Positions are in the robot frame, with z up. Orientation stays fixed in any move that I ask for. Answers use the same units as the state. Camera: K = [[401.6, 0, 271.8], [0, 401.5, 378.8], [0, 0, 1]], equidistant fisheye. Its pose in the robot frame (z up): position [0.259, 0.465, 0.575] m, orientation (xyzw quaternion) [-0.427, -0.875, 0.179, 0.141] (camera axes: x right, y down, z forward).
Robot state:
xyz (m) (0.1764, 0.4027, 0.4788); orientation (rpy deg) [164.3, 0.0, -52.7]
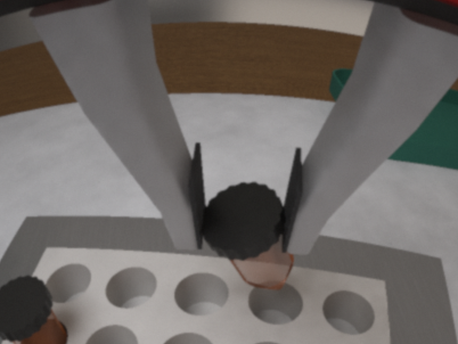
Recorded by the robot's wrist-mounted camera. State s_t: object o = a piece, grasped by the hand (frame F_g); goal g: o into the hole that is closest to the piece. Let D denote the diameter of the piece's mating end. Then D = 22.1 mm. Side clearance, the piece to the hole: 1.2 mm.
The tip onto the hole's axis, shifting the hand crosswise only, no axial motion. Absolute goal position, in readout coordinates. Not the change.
(0.1786, 0.4045, 0.4788)
